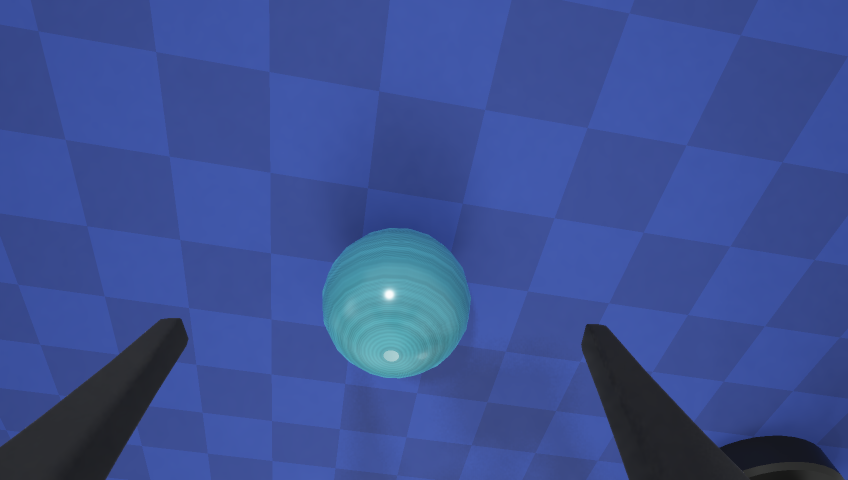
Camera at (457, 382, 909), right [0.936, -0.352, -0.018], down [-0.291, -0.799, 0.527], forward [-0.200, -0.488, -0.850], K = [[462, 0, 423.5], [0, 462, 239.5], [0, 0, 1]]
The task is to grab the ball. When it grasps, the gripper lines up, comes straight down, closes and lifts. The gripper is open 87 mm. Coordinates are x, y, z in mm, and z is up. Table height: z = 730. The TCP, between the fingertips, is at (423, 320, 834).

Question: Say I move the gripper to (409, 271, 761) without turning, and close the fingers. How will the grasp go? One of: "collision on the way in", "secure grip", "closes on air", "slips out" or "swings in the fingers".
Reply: secure grip

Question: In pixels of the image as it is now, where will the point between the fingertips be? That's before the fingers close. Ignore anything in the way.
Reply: (415, 299)

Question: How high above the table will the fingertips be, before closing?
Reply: 31 mm
